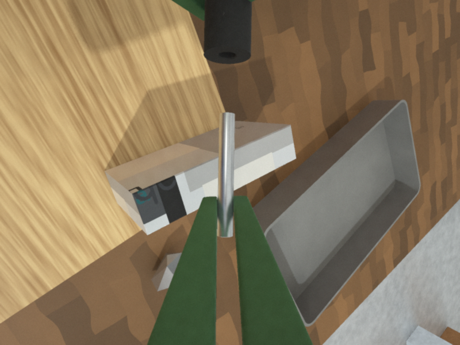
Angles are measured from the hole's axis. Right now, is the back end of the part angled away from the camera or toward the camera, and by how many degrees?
Toward the camera, 3 degrees
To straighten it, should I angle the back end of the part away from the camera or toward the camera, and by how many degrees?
Away from the camera, 3 degrees
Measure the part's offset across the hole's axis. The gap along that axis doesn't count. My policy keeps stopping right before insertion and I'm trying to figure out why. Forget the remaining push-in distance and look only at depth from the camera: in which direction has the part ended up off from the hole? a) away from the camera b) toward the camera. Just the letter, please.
a
